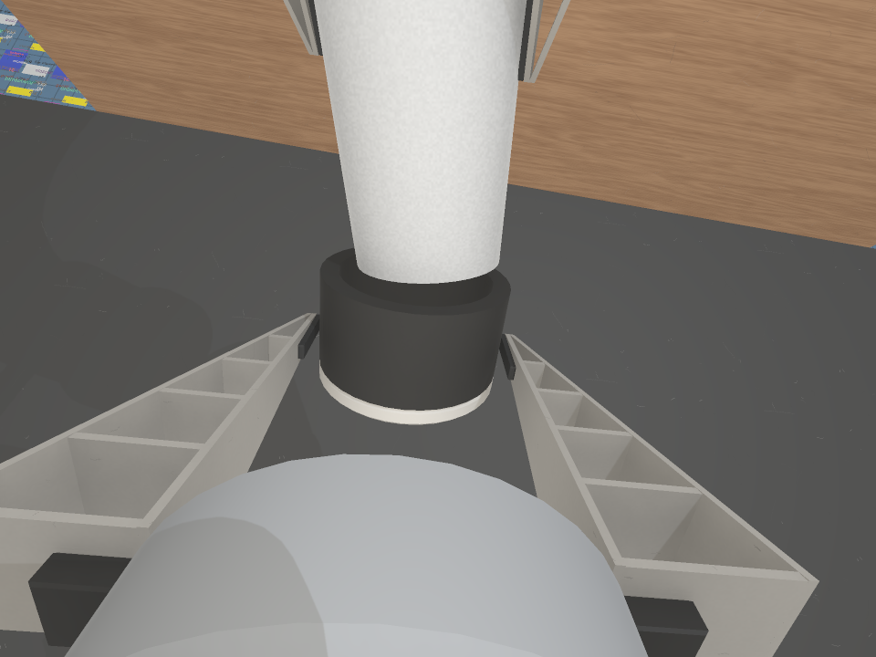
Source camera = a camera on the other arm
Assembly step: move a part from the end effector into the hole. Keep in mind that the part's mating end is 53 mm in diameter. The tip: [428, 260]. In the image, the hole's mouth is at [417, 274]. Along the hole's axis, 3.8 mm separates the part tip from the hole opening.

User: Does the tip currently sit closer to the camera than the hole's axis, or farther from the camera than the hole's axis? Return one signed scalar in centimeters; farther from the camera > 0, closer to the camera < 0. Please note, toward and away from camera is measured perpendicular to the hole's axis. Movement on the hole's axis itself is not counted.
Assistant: 0.61
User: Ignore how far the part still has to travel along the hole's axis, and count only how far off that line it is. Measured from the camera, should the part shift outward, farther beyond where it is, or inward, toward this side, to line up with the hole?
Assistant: Inward
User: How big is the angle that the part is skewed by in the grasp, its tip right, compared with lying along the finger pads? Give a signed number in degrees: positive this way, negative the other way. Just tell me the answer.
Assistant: 8
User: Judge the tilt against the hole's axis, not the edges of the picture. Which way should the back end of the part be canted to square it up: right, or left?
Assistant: It should be canted right.
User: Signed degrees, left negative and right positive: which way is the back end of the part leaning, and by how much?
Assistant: -8°
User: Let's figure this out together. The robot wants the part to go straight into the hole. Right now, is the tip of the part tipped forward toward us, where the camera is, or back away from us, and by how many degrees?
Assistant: Forward toward us, 2 degrees.
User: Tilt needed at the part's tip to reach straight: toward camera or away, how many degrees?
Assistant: Away, 2°
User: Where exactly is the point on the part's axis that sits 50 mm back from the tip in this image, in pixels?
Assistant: [424, 114]
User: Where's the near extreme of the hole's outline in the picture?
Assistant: [412, 305]
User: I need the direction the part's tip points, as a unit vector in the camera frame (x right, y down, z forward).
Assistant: [0.02, 0.91, 0.42]
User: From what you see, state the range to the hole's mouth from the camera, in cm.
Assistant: 17.6 cm
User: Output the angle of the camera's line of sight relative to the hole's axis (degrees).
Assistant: 70°
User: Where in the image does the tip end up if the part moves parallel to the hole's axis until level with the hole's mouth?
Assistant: [427, 269]
